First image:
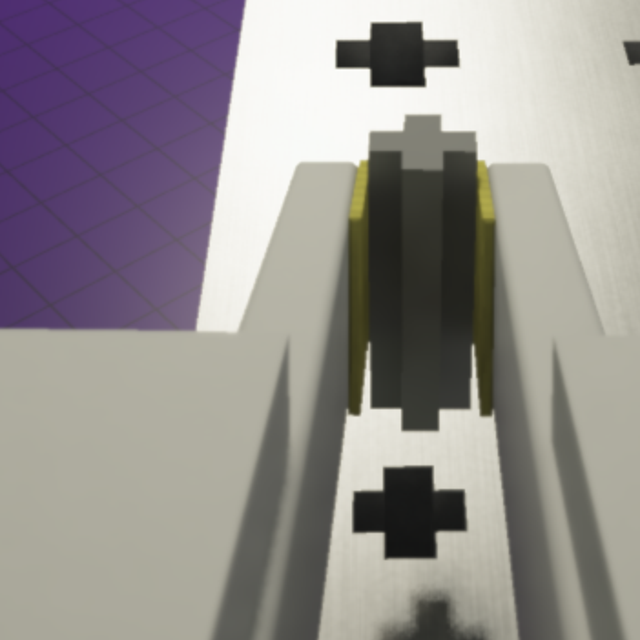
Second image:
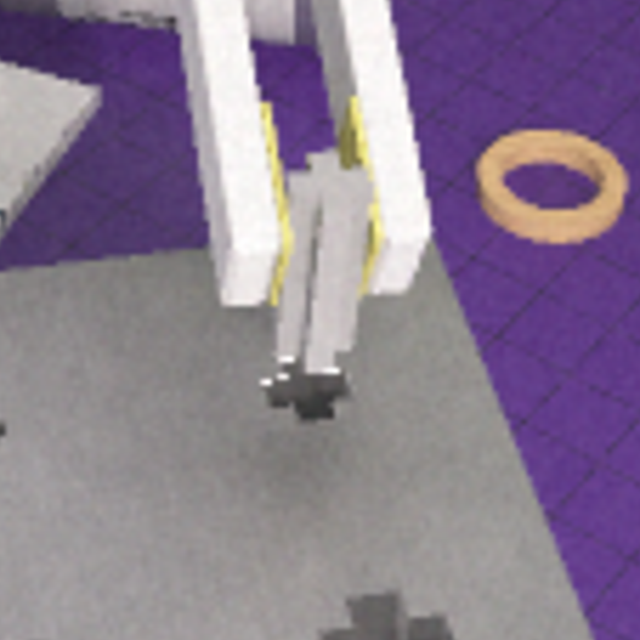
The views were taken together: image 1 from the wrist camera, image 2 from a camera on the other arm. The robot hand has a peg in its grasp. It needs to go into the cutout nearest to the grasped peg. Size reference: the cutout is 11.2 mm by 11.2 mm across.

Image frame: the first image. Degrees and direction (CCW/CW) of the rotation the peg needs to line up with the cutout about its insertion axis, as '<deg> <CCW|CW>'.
2 CCW
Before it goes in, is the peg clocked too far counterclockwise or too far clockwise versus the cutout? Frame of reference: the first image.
clockwise
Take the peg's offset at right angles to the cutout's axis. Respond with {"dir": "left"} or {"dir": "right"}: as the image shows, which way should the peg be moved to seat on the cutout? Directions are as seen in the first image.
{"dir": "left"}
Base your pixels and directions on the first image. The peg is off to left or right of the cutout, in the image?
Right
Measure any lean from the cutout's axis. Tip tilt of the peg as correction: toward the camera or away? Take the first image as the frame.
As correction, the tip should be tilted 5° away from the camera.
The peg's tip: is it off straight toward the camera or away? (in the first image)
Toward, by 5°.
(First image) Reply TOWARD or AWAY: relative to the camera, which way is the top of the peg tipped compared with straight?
AWAY
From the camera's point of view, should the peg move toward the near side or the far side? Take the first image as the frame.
Toward the near side.
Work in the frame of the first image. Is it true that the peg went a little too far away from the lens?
Yes
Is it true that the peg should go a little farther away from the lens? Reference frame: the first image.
No
